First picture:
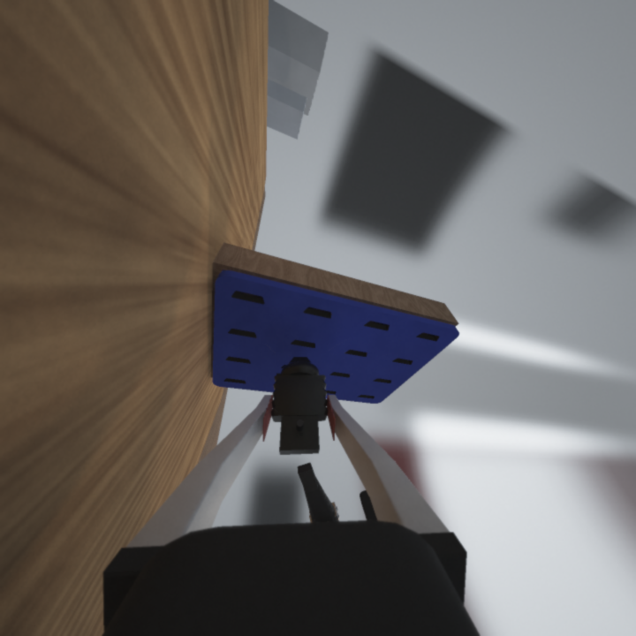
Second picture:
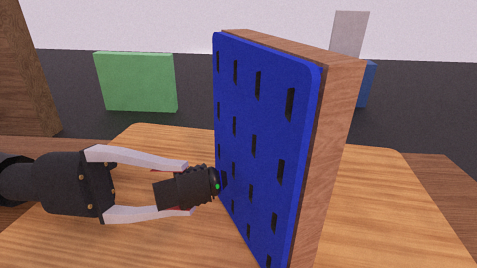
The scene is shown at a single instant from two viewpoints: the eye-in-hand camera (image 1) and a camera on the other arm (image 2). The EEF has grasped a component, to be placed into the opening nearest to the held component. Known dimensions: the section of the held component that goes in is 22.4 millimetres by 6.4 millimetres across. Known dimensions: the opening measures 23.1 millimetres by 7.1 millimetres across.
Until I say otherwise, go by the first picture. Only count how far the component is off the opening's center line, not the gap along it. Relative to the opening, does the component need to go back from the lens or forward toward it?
Forward toward the lens, 6.0 mm.
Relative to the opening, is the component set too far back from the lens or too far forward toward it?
Too far back from the lens, 6.0 mm.
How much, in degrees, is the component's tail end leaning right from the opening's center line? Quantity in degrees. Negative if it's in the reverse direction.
0
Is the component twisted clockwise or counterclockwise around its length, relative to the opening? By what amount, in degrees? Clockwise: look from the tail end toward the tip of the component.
15 degrees counterclockwise
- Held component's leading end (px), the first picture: [300, 358]
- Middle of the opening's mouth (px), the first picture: [304, 343]
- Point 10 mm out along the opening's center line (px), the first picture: [304, 353]
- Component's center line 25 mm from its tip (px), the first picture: [300, 384]
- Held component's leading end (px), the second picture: [226, 177]
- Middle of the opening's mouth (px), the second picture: [233, 170]
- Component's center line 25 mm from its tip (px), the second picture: [203, 184]
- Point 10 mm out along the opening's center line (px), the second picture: [224, 172]
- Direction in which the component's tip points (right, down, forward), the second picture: [0.90, -0.20, 0.39]
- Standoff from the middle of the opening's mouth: 11.0 mm
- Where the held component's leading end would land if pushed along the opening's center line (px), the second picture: [235, 174]
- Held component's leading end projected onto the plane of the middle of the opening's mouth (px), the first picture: [300, 348]
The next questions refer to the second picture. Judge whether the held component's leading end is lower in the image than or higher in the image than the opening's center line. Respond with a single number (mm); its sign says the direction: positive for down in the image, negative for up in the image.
5.4
